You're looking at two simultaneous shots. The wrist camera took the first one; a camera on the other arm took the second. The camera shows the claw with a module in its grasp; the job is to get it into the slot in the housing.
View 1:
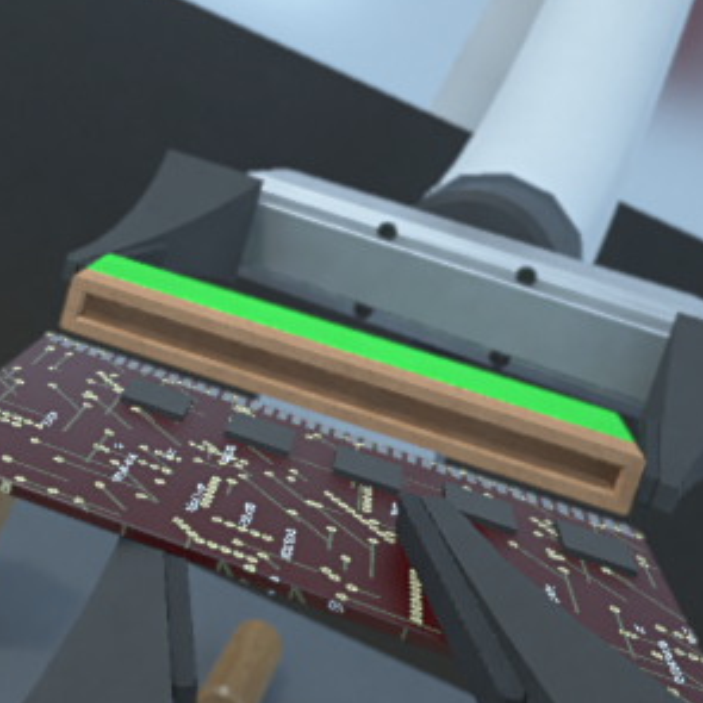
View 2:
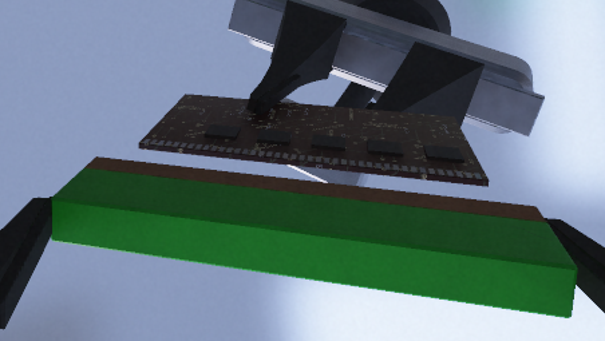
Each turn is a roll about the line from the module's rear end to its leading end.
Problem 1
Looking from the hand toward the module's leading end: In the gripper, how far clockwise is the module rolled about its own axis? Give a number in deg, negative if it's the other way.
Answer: +14.0
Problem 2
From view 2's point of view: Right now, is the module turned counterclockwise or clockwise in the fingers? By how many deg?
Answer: Counterclockwise, 14.0 degrees
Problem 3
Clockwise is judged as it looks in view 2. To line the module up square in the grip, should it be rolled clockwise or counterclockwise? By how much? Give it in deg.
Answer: Clockwise, 14.0 degrees
